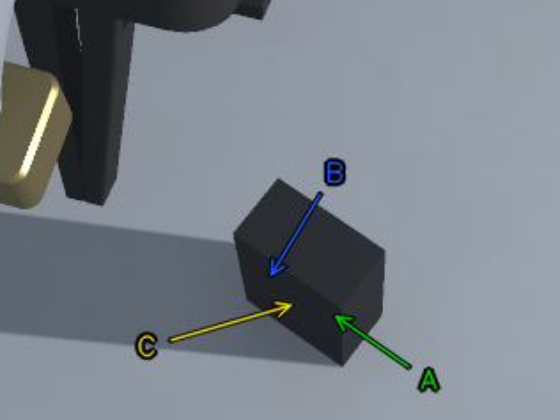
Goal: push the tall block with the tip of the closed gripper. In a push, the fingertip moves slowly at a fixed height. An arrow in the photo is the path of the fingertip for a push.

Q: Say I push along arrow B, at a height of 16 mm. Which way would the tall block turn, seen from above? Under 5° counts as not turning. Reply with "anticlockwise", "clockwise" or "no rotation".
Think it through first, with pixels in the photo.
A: The push goes from (320, 194) to (271, 274).
In the photo, it goes mostly down.
The center of mass is at (311, 276). Projected to the push's height, it's at (313, 296).
The push's line passes left of the center of mass.
Pushing down, left of the center of mass, turns it counterclockwise.
Answer: anticlockwise
